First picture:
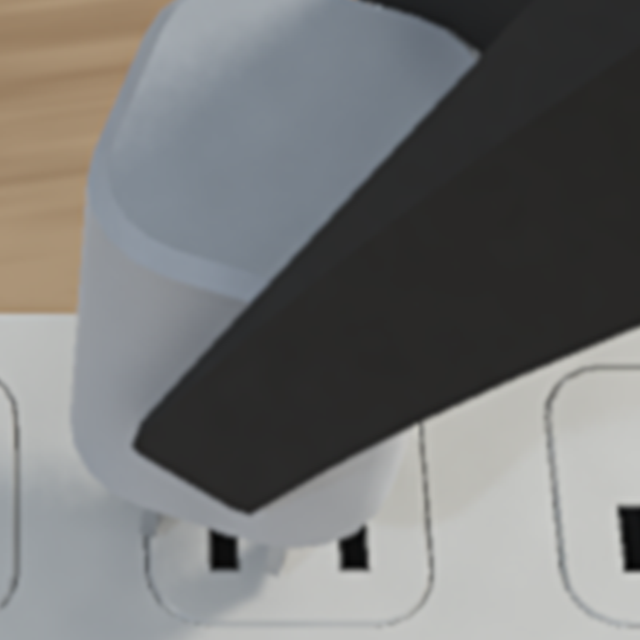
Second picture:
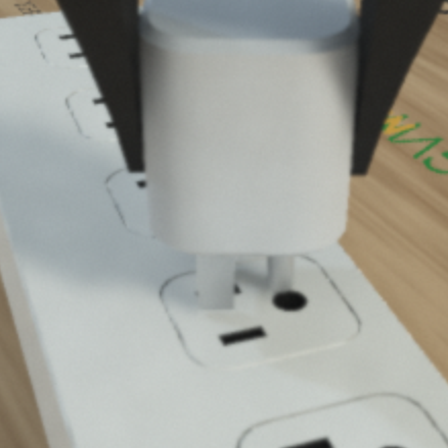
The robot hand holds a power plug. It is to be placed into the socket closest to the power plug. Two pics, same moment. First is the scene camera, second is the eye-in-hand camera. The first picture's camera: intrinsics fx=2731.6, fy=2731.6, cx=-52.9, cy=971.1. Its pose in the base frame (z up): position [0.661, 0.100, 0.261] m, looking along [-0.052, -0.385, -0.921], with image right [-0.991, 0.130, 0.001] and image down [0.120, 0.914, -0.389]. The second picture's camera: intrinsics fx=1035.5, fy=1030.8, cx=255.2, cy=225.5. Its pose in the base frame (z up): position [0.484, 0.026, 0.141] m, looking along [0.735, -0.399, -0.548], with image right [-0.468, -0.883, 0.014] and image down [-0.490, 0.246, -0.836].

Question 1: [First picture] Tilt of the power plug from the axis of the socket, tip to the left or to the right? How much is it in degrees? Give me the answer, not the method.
0.0°

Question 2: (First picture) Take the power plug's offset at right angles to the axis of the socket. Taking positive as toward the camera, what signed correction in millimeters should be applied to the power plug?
-1 mm

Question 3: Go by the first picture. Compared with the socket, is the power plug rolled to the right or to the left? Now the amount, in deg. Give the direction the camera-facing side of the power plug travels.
left, 20.3°

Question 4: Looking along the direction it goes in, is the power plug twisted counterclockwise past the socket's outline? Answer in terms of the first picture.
No.

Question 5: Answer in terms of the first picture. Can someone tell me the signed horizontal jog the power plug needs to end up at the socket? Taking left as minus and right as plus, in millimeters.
+5 mm

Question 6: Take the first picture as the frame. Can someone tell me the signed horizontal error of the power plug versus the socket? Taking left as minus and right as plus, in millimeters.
-5 mm

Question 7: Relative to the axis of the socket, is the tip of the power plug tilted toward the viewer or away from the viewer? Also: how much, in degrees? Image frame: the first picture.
0.0°
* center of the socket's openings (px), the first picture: (285,492)
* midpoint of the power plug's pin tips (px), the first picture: (235,489)
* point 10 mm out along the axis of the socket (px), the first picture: (297,434)
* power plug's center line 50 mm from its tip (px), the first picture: (295,150)
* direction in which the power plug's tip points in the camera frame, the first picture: [0.00, 0.39, 0.92]
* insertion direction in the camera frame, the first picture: [0.00, 0.39, 0.92]
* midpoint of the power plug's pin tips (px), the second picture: (246,286)
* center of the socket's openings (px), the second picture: (258,307)
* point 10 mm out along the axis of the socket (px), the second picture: (259,260)
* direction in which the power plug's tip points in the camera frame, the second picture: [-0.01, 0.84, 0.55]
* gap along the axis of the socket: 1 mm
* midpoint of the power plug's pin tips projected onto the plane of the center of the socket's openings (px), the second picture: (246,291)
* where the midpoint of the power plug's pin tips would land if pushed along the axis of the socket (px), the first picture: (233,495)

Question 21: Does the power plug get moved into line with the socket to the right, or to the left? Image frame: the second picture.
right
